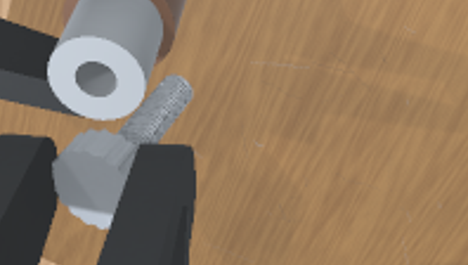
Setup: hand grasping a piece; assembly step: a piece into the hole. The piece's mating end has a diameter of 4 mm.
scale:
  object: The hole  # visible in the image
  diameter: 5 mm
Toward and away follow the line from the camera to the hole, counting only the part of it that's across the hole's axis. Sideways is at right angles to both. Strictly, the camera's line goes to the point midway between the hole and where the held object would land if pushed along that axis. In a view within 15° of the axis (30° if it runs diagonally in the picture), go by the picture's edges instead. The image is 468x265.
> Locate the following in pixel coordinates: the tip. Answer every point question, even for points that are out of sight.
(177, 88)
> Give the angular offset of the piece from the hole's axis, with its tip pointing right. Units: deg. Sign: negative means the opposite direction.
15.0
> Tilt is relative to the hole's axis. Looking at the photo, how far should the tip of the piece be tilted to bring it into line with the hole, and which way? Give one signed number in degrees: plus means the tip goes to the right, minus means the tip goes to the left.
-15.0°
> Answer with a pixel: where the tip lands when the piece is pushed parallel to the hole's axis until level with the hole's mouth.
(178, 85)
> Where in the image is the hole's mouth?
(95, 79)
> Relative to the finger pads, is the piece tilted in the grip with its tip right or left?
Right
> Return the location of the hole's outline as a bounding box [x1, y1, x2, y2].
[75, 61, 116, 97]
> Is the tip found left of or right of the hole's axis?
Right
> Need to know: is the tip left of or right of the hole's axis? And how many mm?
9.1 mm right
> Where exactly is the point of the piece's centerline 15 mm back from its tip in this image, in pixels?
(117, 162)
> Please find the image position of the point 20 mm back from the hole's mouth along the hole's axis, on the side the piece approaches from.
(51, 191)
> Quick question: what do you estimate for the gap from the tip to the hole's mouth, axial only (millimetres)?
0.6
